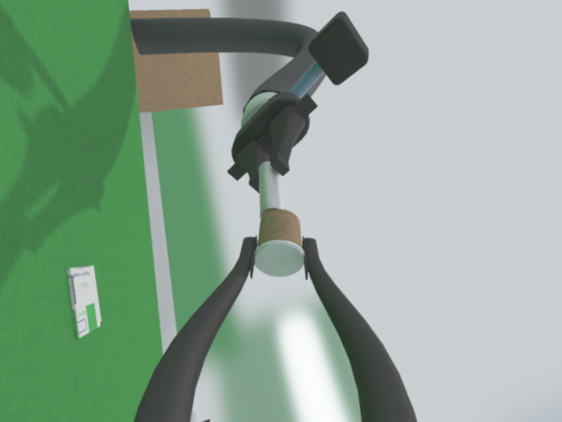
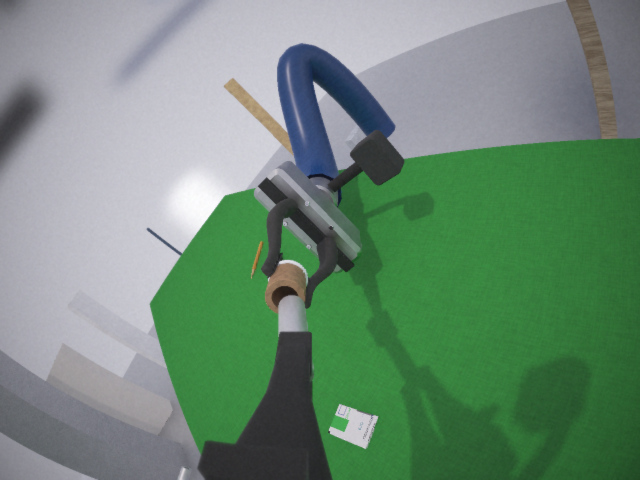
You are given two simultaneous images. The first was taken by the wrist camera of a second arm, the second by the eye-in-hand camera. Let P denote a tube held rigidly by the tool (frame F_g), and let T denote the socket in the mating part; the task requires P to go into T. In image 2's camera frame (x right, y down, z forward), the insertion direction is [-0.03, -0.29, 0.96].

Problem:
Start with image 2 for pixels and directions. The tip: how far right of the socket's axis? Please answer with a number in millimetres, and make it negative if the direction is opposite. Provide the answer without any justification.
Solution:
+5

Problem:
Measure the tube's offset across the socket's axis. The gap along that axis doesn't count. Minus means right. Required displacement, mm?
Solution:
5 mm

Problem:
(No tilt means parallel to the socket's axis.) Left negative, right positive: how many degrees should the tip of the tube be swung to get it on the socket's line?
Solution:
5°

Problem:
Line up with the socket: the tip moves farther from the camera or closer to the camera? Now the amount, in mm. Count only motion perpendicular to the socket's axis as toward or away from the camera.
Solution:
closer, 2 mm
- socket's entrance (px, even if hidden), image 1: [280, 224]
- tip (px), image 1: [272, 217]
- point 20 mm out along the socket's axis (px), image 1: [280, 205]
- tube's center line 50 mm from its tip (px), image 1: [269, 174]
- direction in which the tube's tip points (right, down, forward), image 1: [0.07, 0.64, -0.76]
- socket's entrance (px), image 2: [285, 298]
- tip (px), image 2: [291, 306]
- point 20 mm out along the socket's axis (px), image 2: [282, 315]
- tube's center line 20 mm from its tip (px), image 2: [293, 326]
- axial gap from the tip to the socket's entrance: 6 mm
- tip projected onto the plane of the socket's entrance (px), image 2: [292, 302]
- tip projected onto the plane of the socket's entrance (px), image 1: [272, 223]

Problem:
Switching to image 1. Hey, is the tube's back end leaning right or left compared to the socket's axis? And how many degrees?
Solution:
left, 5°

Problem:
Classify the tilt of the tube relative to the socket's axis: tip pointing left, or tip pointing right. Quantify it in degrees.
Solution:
right, 5°
